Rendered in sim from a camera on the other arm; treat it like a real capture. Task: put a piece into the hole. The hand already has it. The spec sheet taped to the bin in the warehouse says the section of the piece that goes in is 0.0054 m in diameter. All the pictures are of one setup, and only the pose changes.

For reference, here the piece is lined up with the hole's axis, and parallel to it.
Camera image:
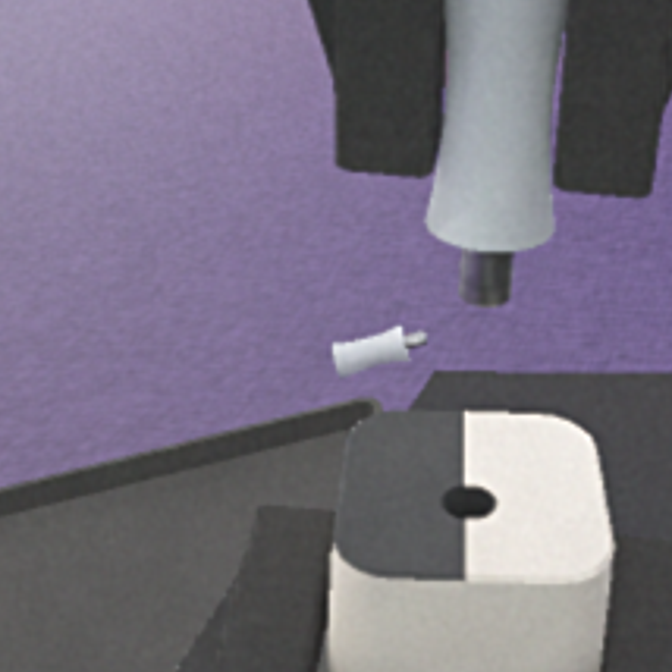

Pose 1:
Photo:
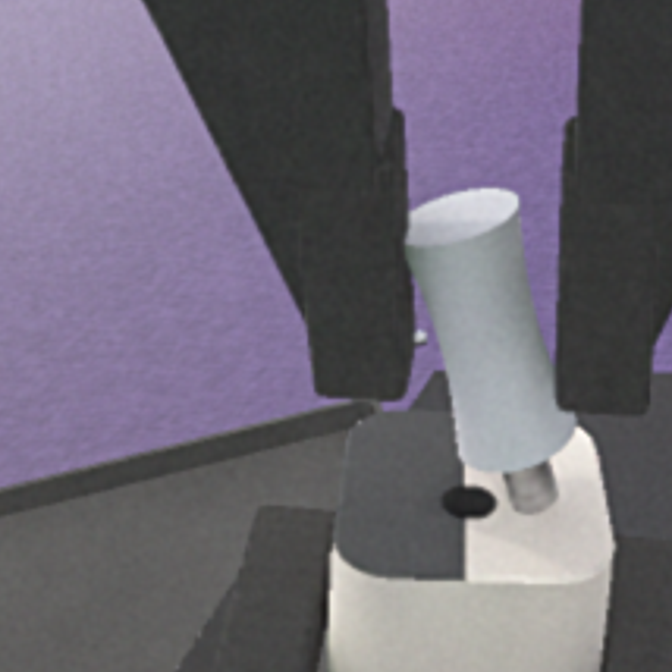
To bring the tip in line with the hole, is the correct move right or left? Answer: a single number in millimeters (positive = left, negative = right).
7.1

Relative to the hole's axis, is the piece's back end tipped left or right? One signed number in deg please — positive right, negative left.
-18

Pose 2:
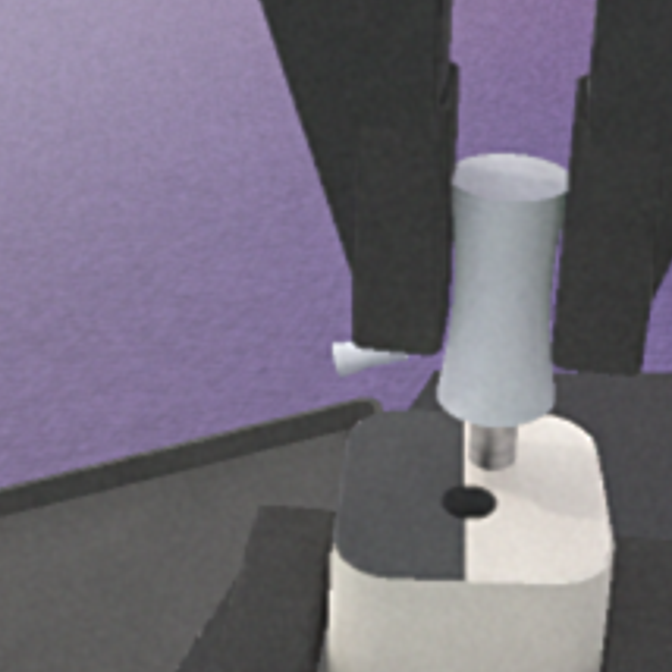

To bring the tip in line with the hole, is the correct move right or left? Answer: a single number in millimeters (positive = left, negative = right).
2.1

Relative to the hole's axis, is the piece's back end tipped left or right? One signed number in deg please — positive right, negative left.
-1
